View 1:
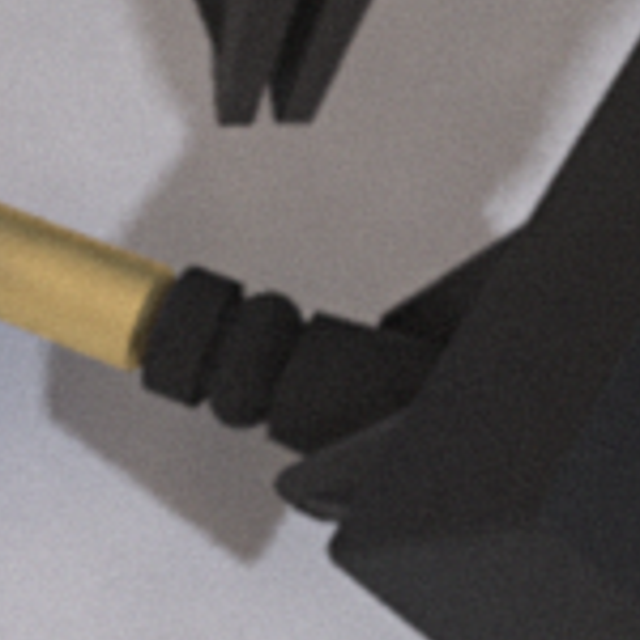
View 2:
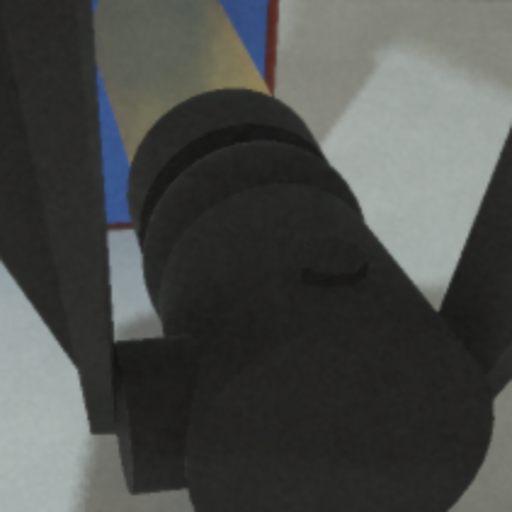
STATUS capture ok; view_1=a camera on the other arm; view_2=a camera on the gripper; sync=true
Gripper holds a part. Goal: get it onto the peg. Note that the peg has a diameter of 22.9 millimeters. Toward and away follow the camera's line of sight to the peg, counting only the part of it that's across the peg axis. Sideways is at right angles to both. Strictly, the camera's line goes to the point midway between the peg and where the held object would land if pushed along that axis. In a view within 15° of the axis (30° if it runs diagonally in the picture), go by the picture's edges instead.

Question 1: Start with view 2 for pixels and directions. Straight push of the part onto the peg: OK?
Yes. It's lined up and straight, so push it straight on.
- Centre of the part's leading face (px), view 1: (169, 327)
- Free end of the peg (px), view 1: (157, 322)
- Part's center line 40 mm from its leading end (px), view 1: (356, 399)
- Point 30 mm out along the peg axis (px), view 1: (296, 376)
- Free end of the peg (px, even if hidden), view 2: (221, 179)
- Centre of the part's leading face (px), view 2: (225, 189)
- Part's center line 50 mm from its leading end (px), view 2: (320, 406)
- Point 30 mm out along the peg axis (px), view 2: (271, 295)
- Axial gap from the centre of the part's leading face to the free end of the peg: 3 mm
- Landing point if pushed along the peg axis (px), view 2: (221, 179)
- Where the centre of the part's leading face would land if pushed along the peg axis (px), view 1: (157, 322)
